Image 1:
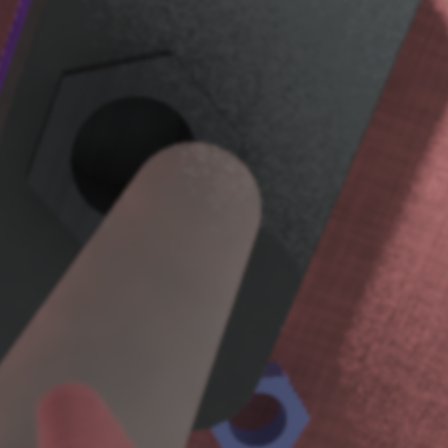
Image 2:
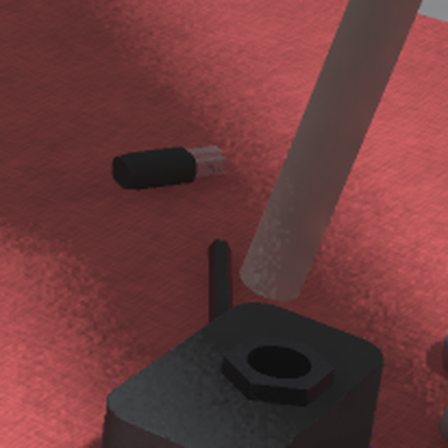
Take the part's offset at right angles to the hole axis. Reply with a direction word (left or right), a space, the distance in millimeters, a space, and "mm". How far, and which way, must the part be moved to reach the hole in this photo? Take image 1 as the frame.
left 6.3 mm
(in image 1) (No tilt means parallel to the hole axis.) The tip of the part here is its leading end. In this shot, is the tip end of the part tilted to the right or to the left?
It's tilted to the right.
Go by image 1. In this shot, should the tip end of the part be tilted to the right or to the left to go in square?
It should be tilted to the left.
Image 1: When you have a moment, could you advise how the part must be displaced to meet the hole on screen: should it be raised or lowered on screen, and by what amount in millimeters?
Raised, 1.7 mm
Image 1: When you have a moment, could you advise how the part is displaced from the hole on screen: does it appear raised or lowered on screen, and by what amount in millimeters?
Lowered, 1.7 mm
